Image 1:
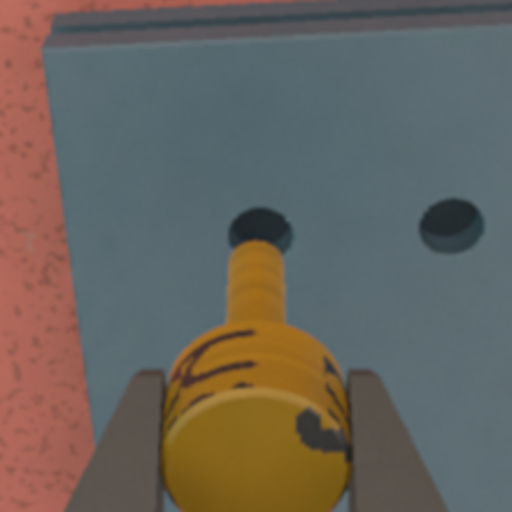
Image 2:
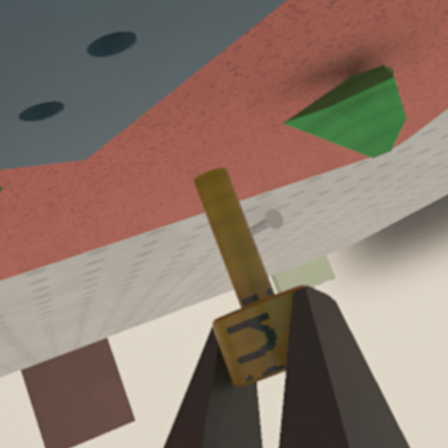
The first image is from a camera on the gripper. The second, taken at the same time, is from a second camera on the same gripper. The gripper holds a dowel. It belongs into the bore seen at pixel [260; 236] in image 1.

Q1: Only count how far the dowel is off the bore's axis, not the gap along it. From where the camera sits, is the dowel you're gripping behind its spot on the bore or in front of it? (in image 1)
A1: In front
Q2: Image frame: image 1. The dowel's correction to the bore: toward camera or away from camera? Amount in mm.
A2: Away from camera, 9.5 mm.
